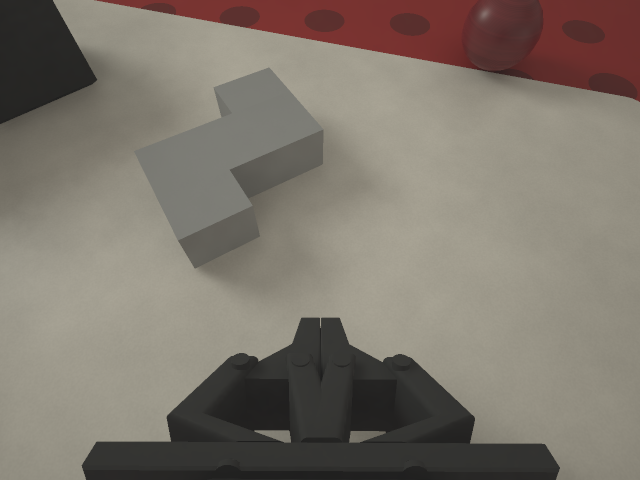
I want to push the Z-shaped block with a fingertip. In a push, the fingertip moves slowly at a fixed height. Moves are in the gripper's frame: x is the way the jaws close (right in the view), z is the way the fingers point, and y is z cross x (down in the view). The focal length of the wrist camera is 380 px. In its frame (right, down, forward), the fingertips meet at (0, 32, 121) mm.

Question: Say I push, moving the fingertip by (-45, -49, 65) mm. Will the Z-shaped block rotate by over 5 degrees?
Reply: Yes
